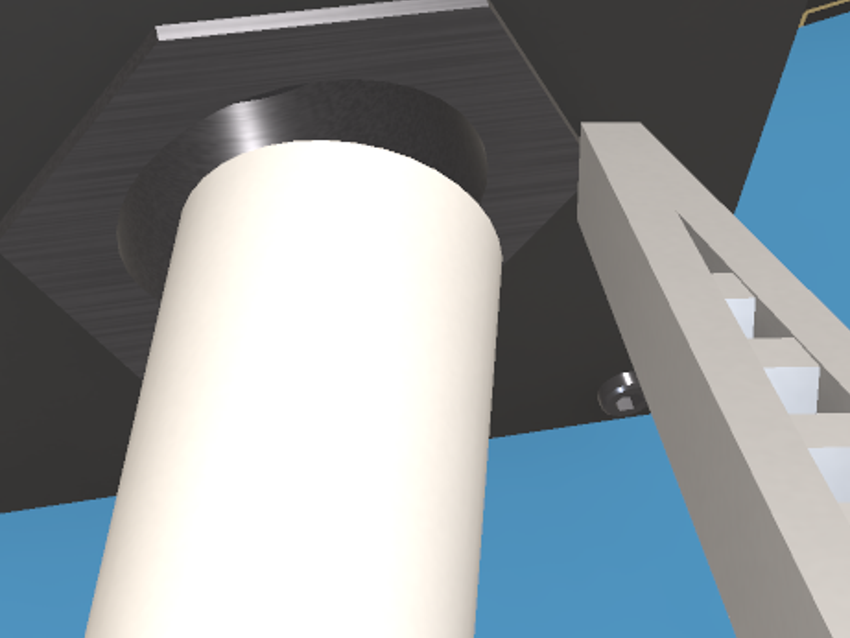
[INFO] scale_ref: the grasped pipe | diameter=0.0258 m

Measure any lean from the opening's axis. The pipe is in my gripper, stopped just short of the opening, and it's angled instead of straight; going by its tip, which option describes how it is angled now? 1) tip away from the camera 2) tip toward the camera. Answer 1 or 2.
1
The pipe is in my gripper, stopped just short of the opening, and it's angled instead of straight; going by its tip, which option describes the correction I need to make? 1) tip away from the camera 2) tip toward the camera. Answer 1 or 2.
2
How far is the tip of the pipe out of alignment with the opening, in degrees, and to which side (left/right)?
19 degrees, right
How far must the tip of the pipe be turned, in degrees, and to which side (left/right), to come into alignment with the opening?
19 degrees, left
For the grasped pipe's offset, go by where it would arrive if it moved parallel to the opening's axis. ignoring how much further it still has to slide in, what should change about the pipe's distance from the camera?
make it closer
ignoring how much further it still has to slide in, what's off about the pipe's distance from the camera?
it's too far
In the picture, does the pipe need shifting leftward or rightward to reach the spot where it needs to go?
It needs shifting leftward.
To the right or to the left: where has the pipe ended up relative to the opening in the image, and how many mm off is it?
To the right, 1.7 mm
